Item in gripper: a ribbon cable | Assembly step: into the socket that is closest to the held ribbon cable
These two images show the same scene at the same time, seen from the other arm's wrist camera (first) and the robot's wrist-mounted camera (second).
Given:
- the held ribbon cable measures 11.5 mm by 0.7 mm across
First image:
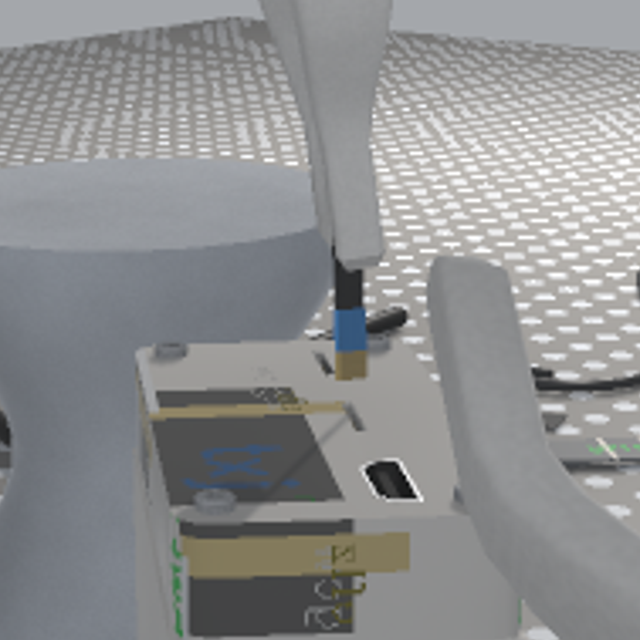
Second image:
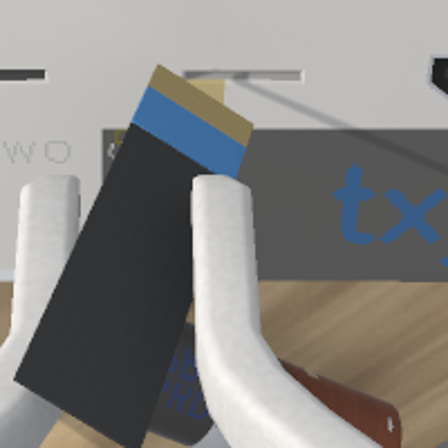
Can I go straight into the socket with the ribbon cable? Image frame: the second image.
No. Tilt the ribbon cable's rear end 15° to the right and 2° further from the camera, pivoting on its tip. Turn it 29° anticlockwise, as seen from its rear end. Shift the ribbon cable 4.1 mm to the right and 1.0 mm further from the camera. Then guide it straight in.
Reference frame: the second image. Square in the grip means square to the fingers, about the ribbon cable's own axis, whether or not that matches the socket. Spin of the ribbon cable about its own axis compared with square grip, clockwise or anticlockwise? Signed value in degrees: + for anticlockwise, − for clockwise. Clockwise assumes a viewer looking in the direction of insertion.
-29
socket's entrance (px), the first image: [353, 416]
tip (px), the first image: [352, 379]
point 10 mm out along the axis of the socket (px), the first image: [353, 347]
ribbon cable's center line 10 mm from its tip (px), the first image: [349, 309]
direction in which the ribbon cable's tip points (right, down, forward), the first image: [0.02, 1.00, -0.08]
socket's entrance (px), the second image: [243, 77]
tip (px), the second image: [204, 96]
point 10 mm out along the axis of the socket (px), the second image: [249, 136]
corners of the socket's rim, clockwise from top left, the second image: [185, 72], [302, 72], [301, 81], [185, 81]
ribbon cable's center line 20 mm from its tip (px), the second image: [155, 219]
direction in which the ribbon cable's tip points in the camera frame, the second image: [0.26, -0.55, 0.79]
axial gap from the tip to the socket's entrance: 4.1 mm
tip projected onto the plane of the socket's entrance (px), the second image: [203, 72]
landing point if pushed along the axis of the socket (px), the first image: [352, 407]
